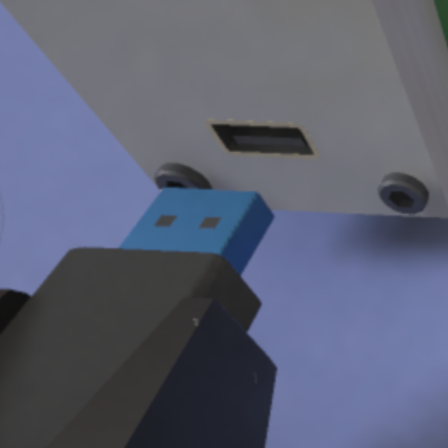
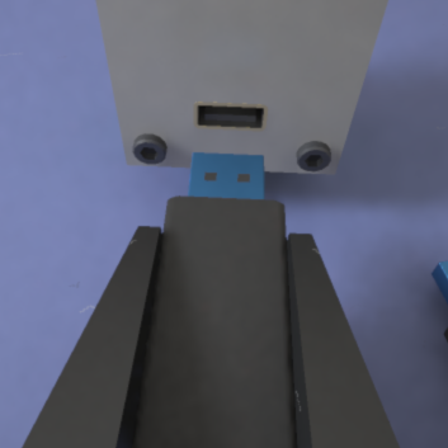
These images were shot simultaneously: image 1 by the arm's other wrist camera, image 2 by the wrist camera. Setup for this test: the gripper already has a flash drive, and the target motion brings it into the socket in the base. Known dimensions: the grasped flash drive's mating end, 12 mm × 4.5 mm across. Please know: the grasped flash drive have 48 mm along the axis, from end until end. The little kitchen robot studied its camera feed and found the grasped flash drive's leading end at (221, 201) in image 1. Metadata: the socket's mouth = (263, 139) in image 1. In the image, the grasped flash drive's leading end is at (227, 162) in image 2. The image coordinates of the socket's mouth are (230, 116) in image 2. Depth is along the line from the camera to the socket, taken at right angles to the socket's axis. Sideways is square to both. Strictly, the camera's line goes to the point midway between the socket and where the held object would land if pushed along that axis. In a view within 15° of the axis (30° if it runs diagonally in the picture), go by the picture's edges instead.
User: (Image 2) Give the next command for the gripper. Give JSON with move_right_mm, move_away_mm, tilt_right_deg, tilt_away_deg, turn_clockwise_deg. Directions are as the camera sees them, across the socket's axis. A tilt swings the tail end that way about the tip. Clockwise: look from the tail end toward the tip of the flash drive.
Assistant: {"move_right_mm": 0.0, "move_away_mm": 0.1, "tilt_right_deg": 0, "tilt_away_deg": 0, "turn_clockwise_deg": 0}
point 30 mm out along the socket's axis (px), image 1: (145, 317)
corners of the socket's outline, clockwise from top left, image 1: (209, 123), (299, 127), (315, 155), (228, 151)
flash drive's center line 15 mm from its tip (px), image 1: (158, 296)
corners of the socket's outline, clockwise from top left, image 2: (197, 104), (264, 107), (262, 128), (197, 125)
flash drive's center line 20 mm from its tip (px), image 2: (223, 259)
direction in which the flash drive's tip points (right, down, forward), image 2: [0.05, -0.80, 0.59]
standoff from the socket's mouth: 12.2 mm
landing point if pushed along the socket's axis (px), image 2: (230, 116)
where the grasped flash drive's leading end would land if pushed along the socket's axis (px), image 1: (262, 138)

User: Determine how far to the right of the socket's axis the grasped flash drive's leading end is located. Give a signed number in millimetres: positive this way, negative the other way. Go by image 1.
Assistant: -0.1
